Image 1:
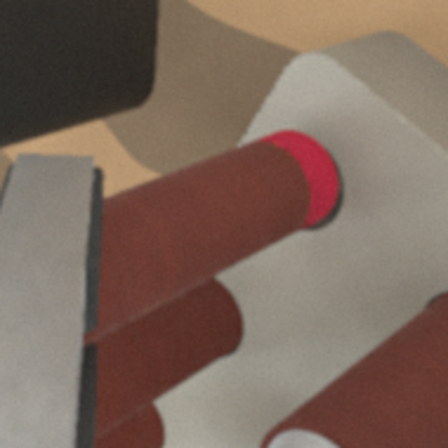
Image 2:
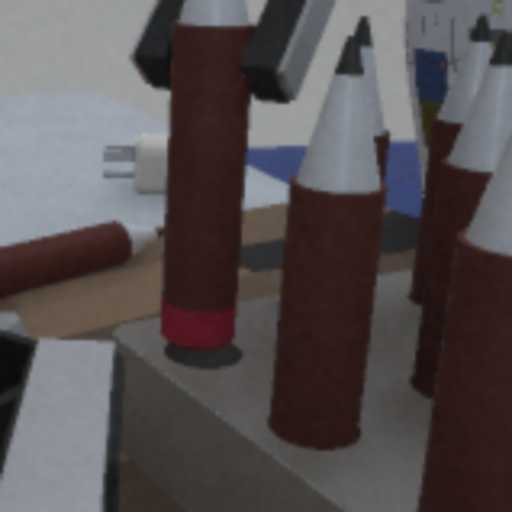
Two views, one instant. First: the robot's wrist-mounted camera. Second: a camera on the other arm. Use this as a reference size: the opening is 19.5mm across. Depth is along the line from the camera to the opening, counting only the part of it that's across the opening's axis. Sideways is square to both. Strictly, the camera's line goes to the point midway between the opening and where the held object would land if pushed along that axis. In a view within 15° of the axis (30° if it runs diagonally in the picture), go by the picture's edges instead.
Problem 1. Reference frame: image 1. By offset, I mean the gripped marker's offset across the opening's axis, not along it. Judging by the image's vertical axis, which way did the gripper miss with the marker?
Up
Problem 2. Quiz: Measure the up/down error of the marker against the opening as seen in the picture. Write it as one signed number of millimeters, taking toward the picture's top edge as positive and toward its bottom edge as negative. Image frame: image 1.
+1 mm
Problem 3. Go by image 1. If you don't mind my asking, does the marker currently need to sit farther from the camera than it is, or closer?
farther
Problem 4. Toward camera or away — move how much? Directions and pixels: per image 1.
3 mm away from the camera.
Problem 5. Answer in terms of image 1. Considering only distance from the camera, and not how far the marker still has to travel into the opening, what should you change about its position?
Move it farther from the camera
